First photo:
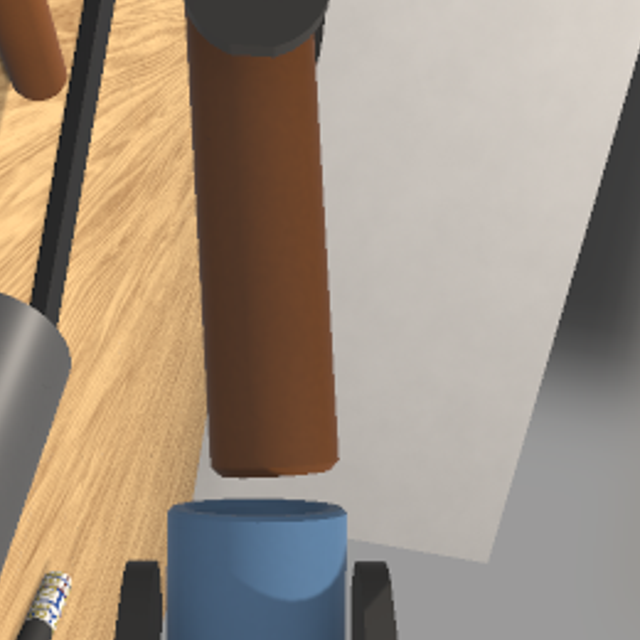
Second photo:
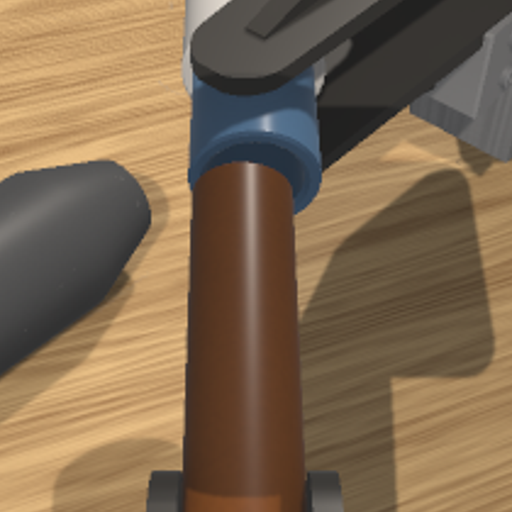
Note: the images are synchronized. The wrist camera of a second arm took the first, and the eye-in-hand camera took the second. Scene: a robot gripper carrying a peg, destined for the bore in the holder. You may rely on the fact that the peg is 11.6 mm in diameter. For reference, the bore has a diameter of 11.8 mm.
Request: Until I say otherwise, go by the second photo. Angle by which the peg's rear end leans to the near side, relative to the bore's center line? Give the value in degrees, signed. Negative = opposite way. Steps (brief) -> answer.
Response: If it were straight, the peg would be seen about 46° from end-on
It's seen about 50° from end-on
Its rear end leans 50 - 46 = 4° to the far side, so its tip points to the near side
Final answer: -4
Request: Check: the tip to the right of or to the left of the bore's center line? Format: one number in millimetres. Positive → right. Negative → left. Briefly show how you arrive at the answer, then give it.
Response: Tip at [242, 190], bore at [254, 182]
Gap along the axis ≈ 2.9 mm
Pushed straight in, it lands at [242, 172]
Its miss has a component of 12.5 px left
Scale that way ≈ 8.55 px/mm
Offset = 12.5 / 8.55 = 1.5 mm
Final answer: -1.5
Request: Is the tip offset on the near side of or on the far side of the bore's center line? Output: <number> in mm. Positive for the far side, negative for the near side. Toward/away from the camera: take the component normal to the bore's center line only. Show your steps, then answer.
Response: The second photo: tip at [242, 190], bore at [254, 182]
The first photo: tip at [275, 472], bore at [257, 506]
Let g be the gap along the axis, d the offset away from the second photo's camera, and s the offset to the right in the second photo
s ≈ -1.5 mm
In the second photo it looks 0.9 mm out along the axis: 0.71 g + 0.7 d + 0.01 s = 0.9
In the first photo it looks 1.6 mm across the axis (right is positive): -1.0 d + 0.01 s = 1.6
Solving: g = 2.9 mm, d = -1.6 mm
Final answer: -1.6
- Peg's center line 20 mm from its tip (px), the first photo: [262, 250]
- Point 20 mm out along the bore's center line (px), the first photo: [258, 280]
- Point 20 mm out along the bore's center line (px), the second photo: [256, 319]
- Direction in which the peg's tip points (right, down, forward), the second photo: [-0.01, -0.80, 0.61]
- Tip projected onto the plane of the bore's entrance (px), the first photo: [275, 505]
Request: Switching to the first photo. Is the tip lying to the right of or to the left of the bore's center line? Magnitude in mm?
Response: 1.6 mm right
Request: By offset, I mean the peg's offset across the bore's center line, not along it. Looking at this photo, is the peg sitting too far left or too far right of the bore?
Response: It's sitting too far right.
